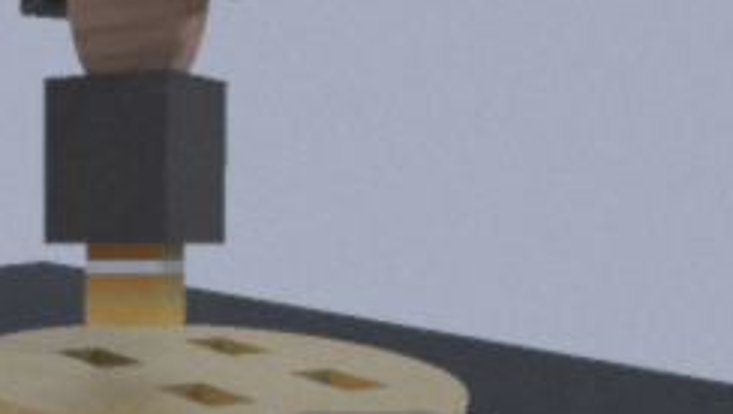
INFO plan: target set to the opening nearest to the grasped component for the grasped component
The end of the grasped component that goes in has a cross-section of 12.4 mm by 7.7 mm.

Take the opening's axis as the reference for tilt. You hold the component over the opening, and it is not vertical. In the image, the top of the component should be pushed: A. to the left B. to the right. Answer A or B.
B

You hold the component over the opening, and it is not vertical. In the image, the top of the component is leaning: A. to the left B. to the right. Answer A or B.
A

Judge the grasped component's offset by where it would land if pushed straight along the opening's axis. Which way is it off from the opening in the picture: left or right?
Right

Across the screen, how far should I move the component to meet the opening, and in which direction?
5 mm to the left

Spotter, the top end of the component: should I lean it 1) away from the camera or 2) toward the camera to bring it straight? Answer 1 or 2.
2

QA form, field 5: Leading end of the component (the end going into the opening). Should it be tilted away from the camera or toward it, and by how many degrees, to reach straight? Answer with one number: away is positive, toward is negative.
8°

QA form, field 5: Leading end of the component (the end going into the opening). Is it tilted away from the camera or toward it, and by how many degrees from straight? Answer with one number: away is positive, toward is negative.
-8°
